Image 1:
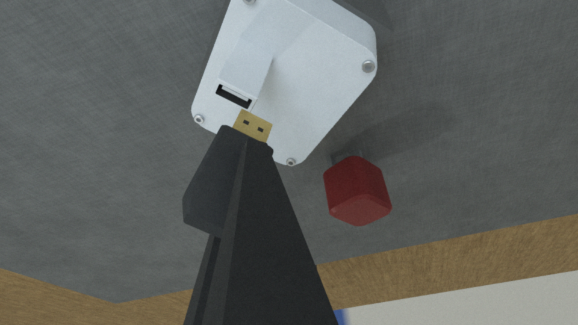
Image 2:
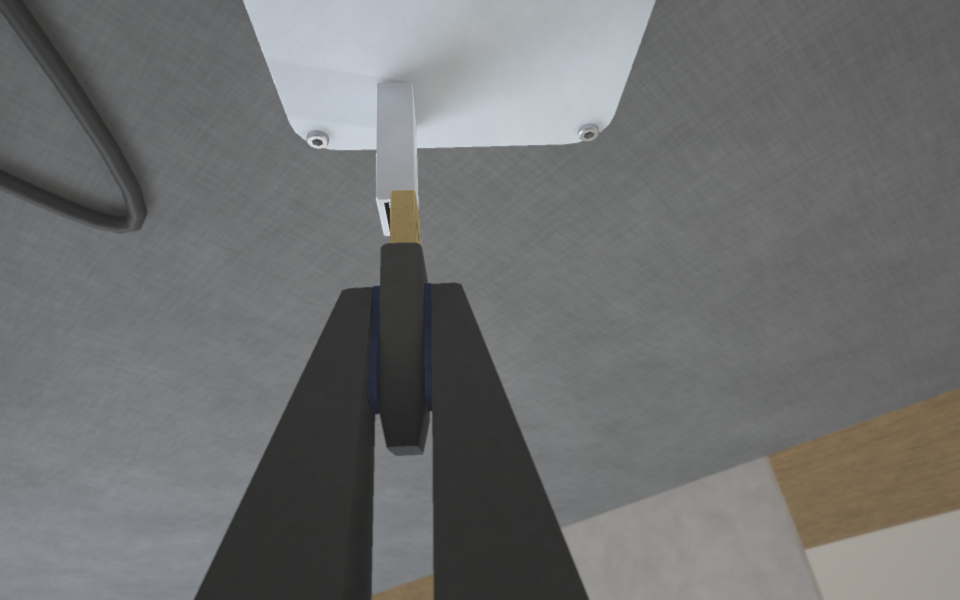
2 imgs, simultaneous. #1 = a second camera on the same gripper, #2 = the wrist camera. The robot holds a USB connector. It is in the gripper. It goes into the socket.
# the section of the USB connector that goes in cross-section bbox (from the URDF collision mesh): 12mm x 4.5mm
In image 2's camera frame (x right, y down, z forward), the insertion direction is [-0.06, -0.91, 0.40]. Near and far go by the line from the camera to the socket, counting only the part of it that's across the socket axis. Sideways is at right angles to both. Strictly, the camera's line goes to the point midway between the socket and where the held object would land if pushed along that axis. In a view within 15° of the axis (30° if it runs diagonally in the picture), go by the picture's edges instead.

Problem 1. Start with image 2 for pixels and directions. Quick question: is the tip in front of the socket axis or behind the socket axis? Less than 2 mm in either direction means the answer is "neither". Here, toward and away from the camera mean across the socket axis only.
In front
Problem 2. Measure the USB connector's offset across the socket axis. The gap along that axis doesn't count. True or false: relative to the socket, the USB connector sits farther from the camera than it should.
False
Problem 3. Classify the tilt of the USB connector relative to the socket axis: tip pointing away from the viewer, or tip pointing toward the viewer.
Toward
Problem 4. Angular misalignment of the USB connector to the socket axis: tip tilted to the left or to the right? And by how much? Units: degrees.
Right, 1 degree
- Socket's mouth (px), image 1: (233, 96)
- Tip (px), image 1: (255, 120)
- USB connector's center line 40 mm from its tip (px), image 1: (216, 210)
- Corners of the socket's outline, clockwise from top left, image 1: (219, 83), (252, 100), (247, 109), (214, 93)
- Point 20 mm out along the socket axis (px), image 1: (216, 135)
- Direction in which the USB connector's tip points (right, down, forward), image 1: [0.19, -0.68, 0.70]
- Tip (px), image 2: (405, 206)
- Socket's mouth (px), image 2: (398, 218)
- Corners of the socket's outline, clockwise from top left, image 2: (383, 202), (408, 201), (412, 232), (390, 233)
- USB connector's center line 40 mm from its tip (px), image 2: (405, 416)
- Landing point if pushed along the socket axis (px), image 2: (405, 190)
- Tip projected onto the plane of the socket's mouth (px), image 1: (257, 114)
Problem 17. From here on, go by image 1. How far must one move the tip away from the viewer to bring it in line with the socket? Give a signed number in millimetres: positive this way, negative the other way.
-3.0
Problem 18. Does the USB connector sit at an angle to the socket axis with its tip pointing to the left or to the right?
Right
